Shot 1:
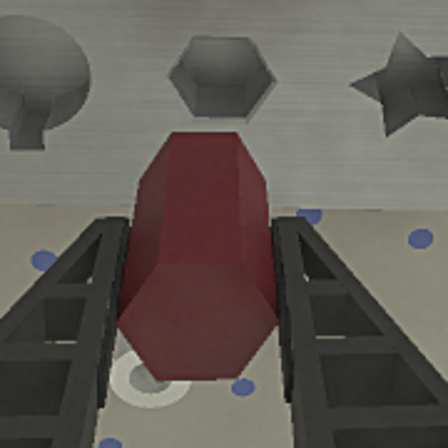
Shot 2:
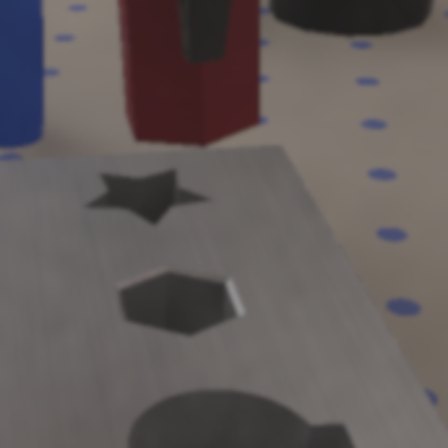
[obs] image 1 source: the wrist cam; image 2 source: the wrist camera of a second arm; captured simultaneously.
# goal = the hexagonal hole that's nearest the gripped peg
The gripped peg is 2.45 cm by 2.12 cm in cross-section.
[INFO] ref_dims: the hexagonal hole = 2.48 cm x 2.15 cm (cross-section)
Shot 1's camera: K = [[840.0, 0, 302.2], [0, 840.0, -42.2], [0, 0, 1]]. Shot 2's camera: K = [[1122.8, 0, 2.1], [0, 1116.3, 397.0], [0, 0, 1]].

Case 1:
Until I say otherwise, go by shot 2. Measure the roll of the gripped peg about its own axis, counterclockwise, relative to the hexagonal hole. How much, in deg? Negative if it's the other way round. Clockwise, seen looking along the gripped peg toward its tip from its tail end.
0

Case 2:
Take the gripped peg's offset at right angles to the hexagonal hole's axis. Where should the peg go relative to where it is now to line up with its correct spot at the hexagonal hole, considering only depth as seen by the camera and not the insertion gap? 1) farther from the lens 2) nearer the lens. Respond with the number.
1

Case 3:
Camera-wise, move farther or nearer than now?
Farther

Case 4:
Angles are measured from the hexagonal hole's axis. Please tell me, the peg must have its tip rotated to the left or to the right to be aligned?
To the left.

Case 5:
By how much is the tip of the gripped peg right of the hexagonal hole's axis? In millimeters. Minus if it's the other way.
+0.5

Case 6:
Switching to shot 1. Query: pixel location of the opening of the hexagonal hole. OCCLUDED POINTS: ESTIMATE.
(221, 81)

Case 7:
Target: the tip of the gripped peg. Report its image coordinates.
(202, 180)

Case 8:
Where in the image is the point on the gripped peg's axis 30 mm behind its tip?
(199, 282)

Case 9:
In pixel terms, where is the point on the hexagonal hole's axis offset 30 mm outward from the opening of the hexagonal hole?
(217, 156)

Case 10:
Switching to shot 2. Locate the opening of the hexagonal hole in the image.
(177, 298)

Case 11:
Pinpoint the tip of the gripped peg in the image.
(191, 119)

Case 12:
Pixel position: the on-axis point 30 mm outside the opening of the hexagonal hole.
(186, 156)

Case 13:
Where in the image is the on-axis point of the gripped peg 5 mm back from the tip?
(190, 92)

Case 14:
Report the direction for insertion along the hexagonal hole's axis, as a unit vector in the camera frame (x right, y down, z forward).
[0.04, 0.80, 0.59]

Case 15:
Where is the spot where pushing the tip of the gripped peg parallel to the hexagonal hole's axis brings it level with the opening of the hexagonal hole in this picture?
(180, 305)

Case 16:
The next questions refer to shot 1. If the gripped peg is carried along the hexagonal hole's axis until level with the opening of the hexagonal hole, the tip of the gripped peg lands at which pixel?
(210, 81)
